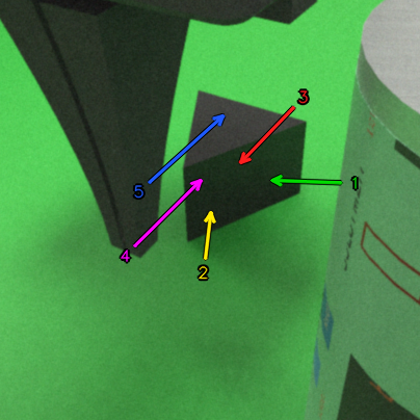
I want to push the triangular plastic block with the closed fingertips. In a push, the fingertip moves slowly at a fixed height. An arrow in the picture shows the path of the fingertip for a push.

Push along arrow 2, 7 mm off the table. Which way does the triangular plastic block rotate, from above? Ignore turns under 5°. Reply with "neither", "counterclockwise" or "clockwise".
clockwise
